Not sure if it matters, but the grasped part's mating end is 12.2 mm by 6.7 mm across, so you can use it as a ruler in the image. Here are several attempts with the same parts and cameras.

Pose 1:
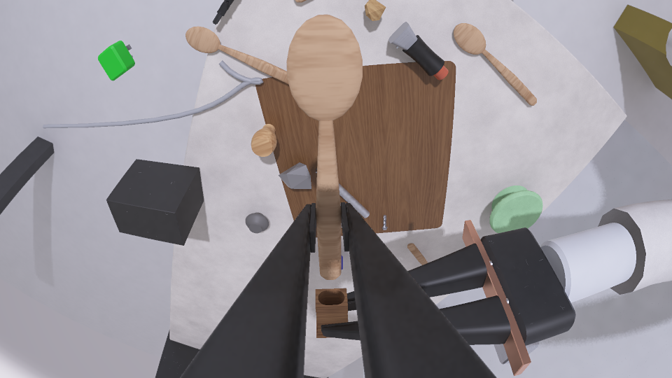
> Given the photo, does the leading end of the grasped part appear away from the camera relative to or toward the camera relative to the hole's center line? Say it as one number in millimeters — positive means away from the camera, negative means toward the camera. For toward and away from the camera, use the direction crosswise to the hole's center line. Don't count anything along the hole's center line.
0.0

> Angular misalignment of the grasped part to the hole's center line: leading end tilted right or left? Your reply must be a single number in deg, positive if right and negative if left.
0

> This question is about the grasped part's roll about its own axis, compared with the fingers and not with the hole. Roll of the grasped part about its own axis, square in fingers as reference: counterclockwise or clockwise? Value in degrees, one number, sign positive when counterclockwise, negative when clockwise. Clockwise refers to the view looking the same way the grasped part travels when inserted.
0

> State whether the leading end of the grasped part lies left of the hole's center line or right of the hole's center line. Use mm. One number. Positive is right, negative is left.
0.0
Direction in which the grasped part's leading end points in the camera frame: [0.01, 0.80, 0.60]

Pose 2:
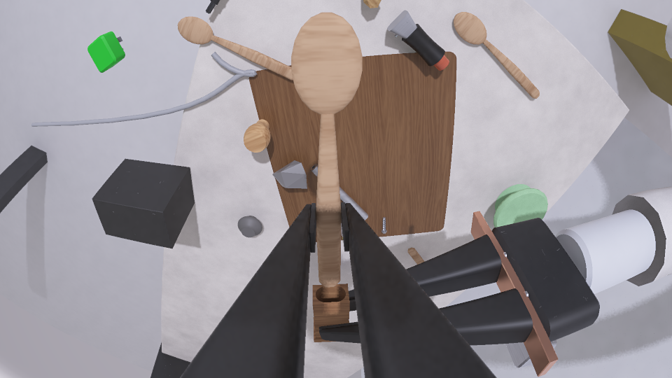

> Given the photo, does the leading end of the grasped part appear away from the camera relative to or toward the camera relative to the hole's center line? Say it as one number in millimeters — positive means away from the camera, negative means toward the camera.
6.6

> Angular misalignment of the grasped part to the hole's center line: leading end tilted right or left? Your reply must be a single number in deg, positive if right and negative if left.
0

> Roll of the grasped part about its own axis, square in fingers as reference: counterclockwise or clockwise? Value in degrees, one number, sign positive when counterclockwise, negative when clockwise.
4

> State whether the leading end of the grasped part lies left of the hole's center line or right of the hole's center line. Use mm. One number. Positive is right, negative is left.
-0.3
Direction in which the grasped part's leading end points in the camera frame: [0.00, 0.86, 0.50]

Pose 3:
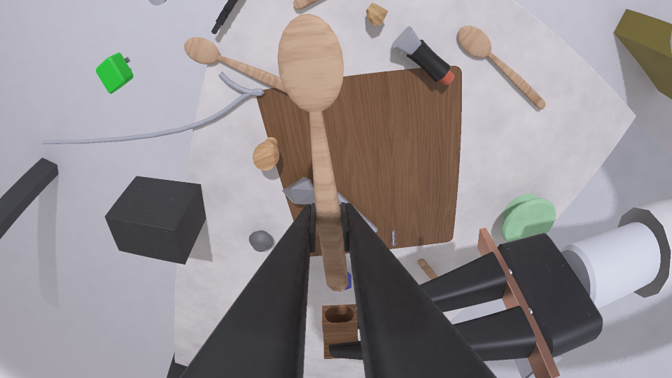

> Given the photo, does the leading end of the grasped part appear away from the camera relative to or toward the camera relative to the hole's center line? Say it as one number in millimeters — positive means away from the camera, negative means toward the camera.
7.4

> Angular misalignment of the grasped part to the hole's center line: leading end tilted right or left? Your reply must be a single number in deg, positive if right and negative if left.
3

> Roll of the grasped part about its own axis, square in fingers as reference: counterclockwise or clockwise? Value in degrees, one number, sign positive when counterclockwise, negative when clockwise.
-14
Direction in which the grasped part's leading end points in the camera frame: [0.10, 0.90, 0.43]

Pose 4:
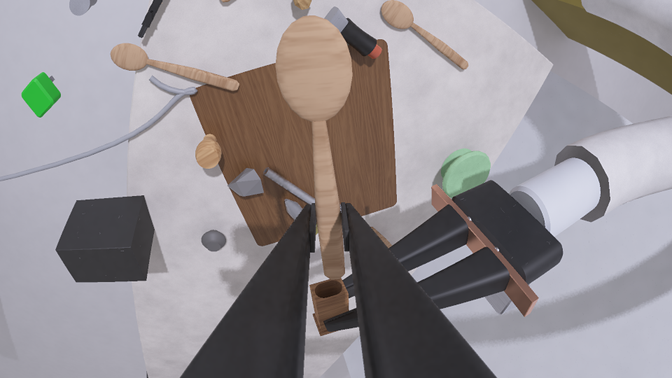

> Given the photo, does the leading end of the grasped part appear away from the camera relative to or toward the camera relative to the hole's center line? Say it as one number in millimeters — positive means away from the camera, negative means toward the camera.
1.5

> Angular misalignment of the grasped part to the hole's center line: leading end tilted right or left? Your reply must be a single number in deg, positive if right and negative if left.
1

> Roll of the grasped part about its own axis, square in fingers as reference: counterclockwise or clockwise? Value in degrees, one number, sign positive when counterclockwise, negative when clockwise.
0

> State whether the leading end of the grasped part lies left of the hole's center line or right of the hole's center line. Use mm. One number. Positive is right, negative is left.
4.6
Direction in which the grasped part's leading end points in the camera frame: [0.06, 0.79, 0.61]

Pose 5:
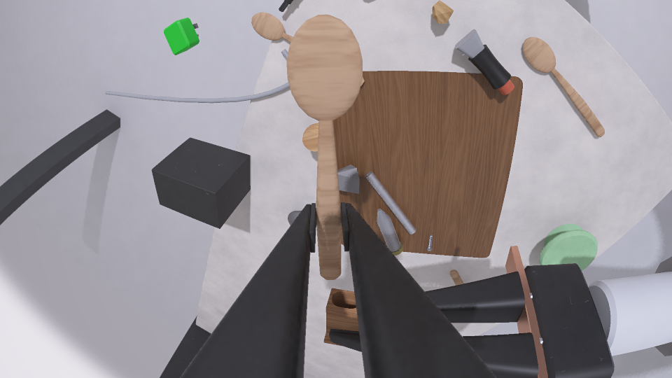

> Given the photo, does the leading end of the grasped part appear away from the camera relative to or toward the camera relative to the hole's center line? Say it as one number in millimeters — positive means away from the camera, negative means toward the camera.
12.1

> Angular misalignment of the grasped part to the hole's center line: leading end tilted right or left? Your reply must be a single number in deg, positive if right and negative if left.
1

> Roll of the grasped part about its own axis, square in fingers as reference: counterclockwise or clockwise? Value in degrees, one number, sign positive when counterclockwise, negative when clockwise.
-1

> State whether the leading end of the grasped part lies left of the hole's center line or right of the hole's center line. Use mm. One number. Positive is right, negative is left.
-9.3
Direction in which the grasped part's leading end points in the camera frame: [0.01, 0.80, 0.60]
